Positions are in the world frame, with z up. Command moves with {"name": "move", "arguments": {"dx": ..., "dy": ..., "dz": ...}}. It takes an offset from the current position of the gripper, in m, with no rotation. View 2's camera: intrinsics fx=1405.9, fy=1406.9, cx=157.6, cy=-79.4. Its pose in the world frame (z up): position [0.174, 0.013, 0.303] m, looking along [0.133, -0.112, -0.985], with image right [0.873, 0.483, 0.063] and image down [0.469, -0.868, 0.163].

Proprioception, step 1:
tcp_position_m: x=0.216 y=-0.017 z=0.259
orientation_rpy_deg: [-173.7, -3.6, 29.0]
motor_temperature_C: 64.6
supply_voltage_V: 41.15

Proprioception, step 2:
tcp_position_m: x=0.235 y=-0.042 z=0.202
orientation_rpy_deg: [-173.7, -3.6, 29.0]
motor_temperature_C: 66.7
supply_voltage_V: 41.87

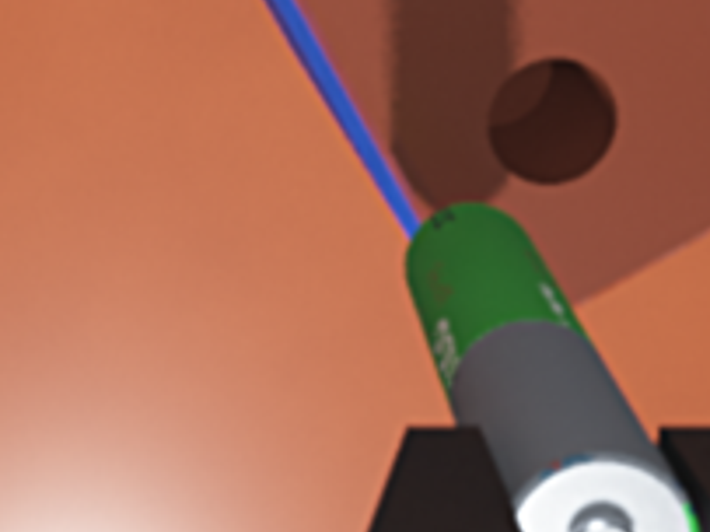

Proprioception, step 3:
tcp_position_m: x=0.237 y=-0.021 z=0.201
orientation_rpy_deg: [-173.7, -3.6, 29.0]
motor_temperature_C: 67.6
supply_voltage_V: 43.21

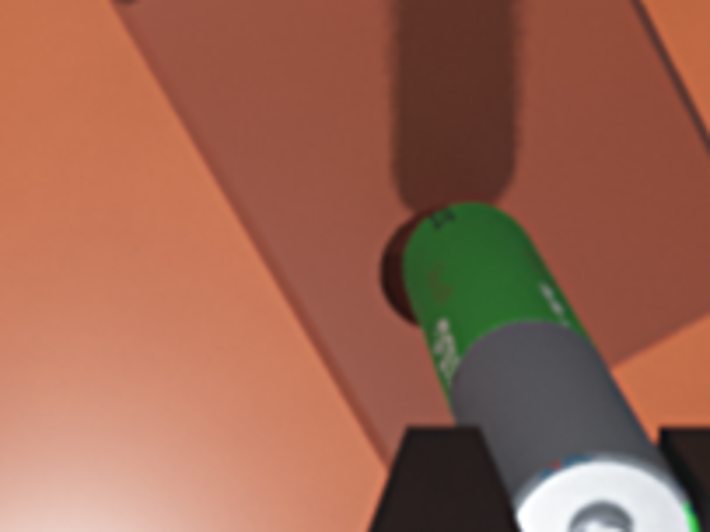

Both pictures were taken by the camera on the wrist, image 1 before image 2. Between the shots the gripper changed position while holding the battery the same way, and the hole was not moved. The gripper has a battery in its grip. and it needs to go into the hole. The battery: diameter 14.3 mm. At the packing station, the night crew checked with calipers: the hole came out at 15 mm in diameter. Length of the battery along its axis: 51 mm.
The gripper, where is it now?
x=0.237 y=-0.021 z=0.201
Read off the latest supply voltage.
43.21 V
